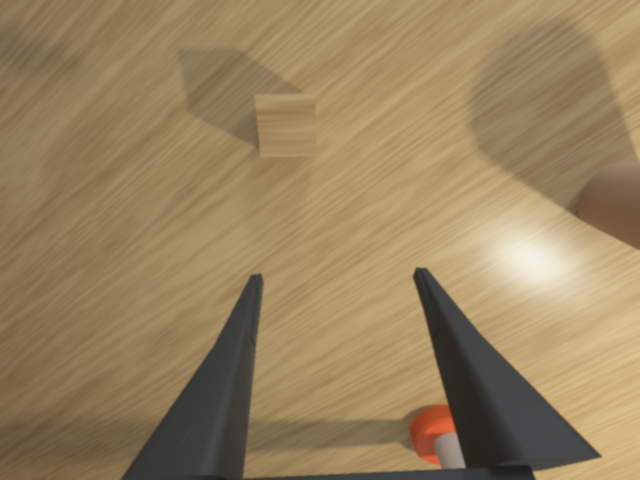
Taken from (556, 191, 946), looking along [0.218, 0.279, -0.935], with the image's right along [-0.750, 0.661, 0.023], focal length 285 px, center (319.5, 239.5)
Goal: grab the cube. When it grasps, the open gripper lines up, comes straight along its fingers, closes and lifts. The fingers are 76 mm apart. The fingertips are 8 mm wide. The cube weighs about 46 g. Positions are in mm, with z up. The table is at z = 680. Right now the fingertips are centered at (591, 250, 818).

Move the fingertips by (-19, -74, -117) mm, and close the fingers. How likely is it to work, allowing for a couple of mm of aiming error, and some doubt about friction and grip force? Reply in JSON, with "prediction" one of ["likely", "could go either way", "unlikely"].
{"prediction": "likely"}

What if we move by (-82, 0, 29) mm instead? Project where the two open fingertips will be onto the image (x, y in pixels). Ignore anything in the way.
(418, 175) and (638, 167)

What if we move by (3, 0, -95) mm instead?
(279, 224) and (372, 220)

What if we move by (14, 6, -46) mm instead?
(266, 263) and (380, 258)

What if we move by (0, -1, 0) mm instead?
(261, 276) and (412, 270)

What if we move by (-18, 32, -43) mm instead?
(328, 263) and (442, 258)

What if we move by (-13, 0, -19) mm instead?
(284, 247) and (421, 242)

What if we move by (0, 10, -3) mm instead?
(277, 287) and (422, 281)
